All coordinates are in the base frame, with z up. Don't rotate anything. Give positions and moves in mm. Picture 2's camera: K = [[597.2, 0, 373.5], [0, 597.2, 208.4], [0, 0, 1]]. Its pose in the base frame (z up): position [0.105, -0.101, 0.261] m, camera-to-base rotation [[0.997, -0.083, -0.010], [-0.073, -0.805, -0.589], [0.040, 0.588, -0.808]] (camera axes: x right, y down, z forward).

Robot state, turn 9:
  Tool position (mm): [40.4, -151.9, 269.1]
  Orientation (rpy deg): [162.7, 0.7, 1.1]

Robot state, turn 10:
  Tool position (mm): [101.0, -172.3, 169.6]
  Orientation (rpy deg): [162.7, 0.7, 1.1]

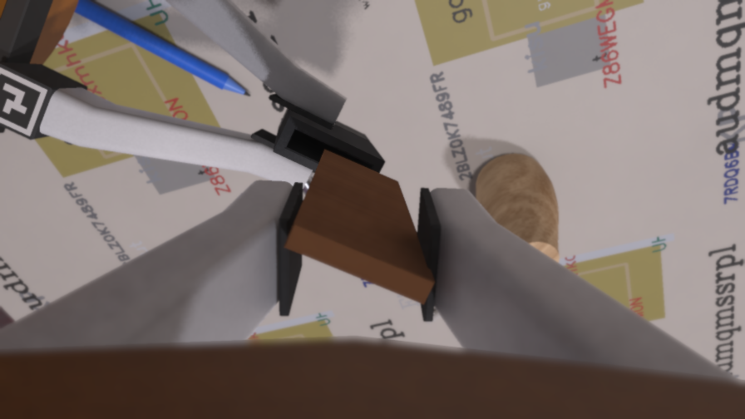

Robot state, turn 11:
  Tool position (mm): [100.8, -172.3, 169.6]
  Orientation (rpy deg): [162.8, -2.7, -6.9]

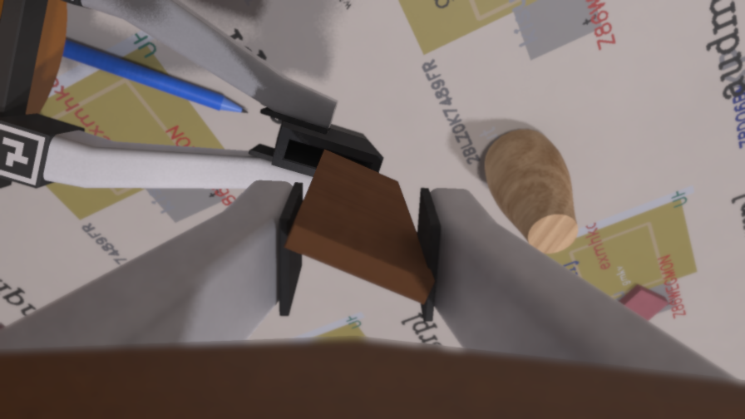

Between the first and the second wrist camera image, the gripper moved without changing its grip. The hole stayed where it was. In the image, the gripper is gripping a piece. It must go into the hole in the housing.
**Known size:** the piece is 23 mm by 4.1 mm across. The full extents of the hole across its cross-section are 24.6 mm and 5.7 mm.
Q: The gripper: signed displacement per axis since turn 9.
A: [60.4, -20.4, -99.5]
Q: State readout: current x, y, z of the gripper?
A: [100.8, -172.3, 169.6]
